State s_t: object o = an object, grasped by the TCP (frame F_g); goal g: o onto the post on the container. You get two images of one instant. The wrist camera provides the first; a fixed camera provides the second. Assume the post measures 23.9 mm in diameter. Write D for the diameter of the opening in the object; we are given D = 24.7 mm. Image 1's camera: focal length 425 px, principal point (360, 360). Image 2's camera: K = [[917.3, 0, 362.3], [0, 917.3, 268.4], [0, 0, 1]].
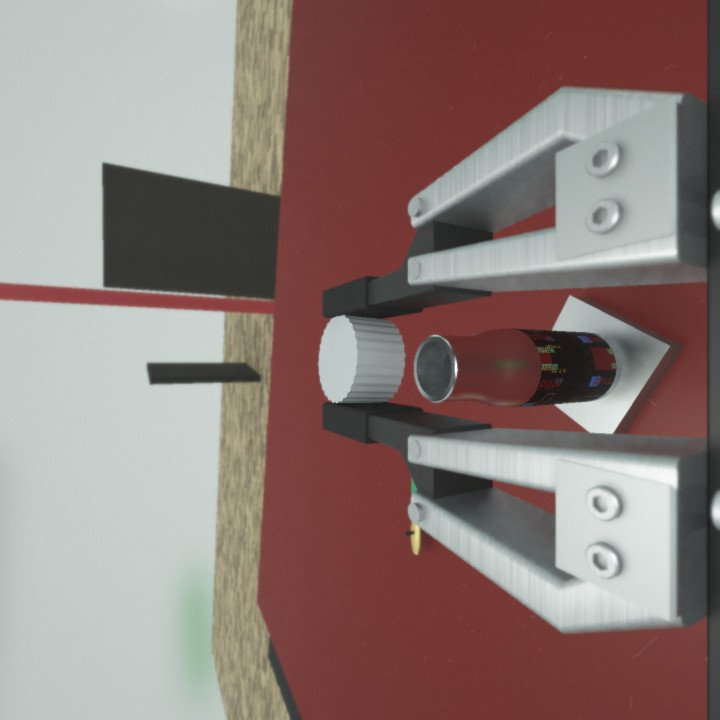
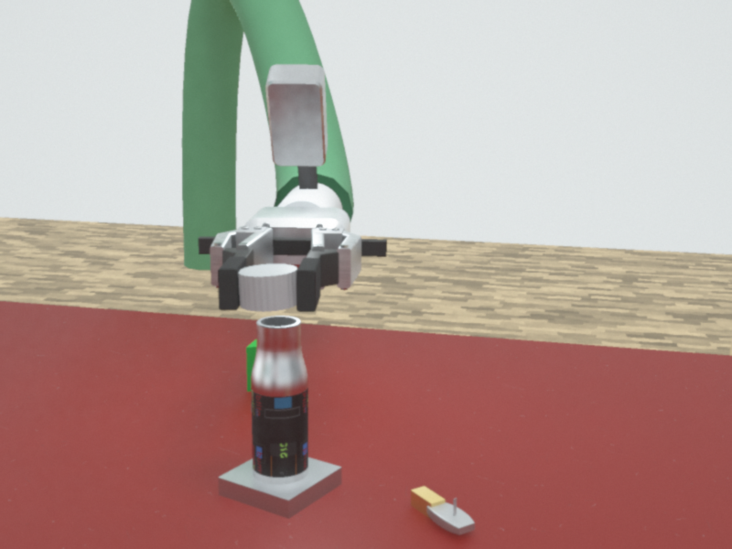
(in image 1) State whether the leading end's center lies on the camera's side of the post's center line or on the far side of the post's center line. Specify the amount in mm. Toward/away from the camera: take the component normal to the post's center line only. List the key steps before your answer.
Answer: Image 1: leading end at (381, 361), post at (433, 368)
Image 2: leading end at (269, 304), post at (278, 321)
Let g be the gap along the axis, d the offset away from image 1's camera, and s the offset downward in image 1
s ≈ -2.9 mm
In image 1 it looks 18.7 mm out along the axis: 0.78 g + 0.62 d + 0.01 s = 18.7
In image 2 it looks 9.1 mm out along the axis: 0.96 g - 0.27 d - 0.03 s = 9.1
Solving: g = 13.2 mm, d = 13.6 mm
Answer: Far side, 13.6 mm
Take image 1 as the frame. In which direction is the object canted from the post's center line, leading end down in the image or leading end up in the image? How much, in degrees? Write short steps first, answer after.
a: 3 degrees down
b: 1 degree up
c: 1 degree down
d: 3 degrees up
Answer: Leading end at (381, 361)
10 mm back along its center line: (357, 359)
If it were straight, that would be at (357, 361)
The difference has a component of 1.4 px up in the image
At about 2.82 px/mm, that's 1.4 / 2.82 = 0.5 mm
Its rear end leans asin(0.5 / 10) = 3° that way, so its leading end points down in the image
Answer: a
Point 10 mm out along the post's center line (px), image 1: (409, 369)
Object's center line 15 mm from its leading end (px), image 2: (268, 276)
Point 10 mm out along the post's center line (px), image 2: (278, 303)
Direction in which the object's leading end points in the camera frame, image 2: [0.04, 0.98, 0.21]
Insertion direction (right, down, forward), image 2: [-0.01, 0.98, 0.22]
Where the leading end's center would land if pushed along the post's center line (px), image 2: (270, 328)
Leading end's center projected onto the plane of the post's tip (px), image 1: (410, 361)
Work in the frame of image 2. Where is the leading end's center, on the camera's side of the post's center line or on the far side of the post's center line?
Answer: Camera's side
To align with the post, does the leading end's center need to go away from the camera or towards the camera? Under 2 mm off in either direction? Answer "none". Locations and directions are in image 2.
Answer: Away
